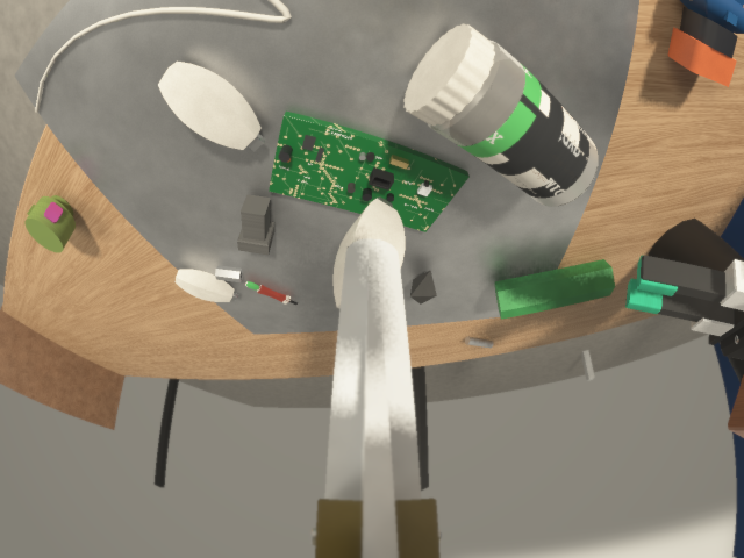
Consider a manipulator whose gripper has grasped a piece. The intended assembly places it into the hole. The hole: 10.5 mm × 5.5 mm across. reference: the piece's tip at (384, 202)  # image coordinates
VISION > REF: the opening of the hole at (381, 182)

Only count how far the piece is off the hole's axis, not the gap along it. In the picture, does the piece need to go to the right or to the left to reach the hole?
It needs to go to the left.
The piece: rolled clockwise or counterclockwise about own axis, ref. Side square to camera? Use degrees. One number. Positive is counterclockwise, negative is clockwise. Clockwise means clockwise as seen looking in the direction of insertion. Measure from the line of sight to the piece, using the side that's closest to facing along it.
-20
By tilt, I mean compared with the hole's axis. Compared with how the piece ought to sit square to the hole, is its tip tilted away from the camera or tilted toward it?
Away from the camera
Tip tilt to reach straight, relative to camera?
5° toward the camera.
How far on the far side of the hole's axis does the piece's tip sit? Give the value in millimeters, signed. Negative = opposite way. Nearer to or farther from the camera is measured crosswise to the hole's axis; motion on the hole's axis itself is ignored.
1
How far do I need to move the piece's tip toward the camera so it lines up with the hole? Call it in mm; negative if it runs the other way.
1
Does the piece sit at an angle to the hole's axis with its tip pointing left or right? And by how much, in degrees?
right, 11 degrees
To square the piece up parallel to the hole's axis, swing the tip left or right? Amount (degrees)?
left, 11 degrees
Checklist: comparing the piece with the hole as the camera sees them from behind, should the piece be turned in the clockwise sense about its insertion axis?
No
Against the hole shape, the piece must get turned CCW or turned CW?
CCW
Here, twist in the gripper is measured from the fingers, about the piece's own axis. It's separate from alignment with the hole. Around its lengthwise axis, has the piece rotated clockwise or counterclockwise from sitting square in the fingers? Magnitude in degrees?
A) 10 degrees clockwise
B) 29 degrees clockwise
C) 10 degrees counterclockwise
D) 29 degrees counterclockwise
B
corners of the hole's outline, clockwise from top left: (375, 177), (391, 182), (387, 188), (371, 183)
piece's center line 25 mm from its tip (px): (375, 232)
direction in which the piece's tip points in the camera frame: [0.20, -0.78, 0.59]
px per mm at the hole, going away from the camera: 1.3
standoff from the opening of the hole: 18 mm
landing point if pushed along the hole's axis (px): (383, 183)
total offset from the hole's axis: 1 mm
